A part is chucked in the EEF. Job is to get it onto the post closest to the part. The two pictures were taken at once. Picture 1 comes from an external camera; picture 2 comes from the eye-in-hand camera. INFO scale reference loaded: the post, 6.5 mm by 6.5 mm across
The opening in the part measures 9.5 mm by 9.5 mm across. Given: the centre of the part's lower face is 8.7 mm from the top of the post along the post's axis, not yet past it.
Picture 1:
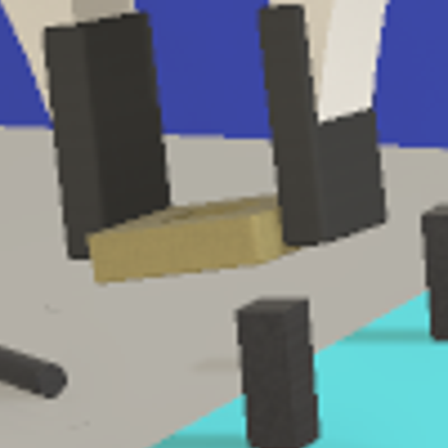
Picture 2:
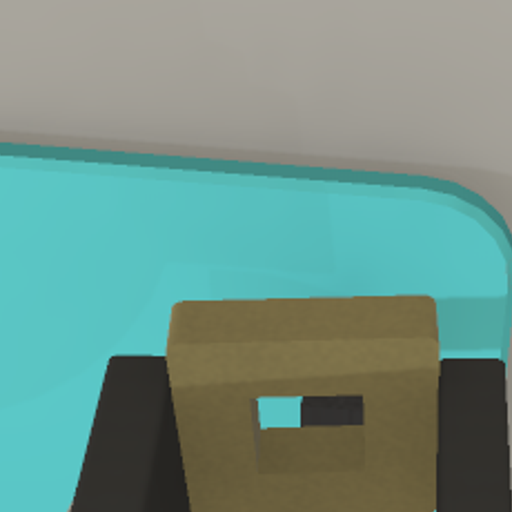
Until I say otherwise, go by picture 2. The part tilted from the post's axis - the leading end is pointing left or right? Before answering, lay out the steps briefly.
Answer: Leading end at [310, 389]
10 mm back along its center line: [308, 473]
If it were straight, that would be at [293, 468]
The difference has a component of 15.3 px right
At about 11.95 px/mm, that's 15.3 / 11.95 = 1.3 mm
Its tail end leans asin(1.3 / 10) = 7° that way, so its leading end points left
Final answer: left

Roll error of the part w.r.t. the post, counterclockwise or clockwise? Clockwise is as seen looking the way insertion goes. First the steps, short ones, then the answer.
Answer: Across its leading end, its midline runs from [184, 393] to [434, 386]
Matched to the post, that would run from [184, 389] to [434, 389]
So it's rolled about 2° counterclockwise
Final answer: counterclockwise

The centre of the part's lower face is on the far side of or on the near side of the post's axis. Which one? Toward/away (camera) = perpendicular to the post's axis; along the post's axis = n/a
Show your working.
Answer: Picture 2: leading end at [310, 389], post at [332, 432]
Picture 1: leading end at [220, 258], post at [271, 304]
Let g be the gap along the axis, d the offset away from picture 2's camera, and s the offset to the right in picture 2
s ≈ -2.9 mm
In picture 2 it looks -3.4 mm out along the axis: 0.69 g + 0.72 d + 0.01 s = -3.4
In picture 1 it looks 5.8 mm out along the axis: 0.97 g + 0.18 d + 0.13 s = 5.8
Solving: g = 8.8 mm, d = -13.1 mm
Final answer: near side

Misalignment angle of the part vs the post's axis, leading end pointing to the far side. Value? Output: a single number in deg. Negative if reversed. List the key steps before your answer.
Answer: Leading end at [310, 389]
10 mm back along its center line: [308, 473]
If it were straight, that would be at [293, 468]
The difference has a component of 3.4 px to the far side
At about 8.44 px/mm, that's 3.4 / 8.44 = 0.4 mm
Its tail end leans asin(0.4 / 10) = 2° that way, so its leading end points to the near side
Final answer: -2

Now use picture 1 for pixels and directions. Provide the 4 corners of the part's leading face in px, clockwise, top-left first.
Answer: [91, 285], [179, 252], [345, 232], [263, 265]

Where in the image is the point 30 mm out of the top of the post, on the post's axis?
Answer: [248, 58]

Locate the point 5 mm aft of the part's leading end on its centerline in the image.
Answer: [212, 216]

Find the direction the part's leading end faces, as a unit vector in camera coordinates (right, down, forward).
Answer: [0.17, 0.99, -0.01]

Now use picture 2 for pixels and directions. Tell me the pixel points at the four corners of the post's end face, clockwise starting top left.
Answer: [300, 406], [365, 411], [364, 458], [300, 453]

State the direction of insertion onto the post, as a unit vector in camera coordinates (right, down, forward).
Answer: [0.07, -0.61, 0.79]

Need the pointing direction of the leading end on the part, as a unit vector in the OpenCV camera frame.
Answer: [-0.05, -0.66, 0.75]

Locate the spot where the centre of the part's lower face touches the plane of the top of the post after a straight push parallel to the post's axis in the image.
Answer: [322, 328]

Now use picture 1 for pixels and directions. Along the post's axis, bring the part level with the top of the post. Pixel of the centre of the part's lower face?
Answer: [227, 332]

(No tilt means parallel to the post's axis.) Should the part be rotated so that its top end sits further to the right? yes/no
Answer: yes

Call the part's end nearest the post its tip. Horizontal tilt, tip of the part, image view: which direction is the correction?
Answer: Left

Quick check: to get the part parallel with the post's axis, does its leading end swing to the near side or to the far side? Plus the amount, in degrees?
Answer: far side, 6 degrees

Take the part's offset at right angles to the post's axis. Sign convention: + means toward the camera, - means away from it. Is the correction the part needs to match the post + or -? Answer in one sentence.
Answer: The correction is -.

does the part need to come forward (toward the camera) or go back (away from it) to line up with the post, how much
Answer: back, 12.1 mm
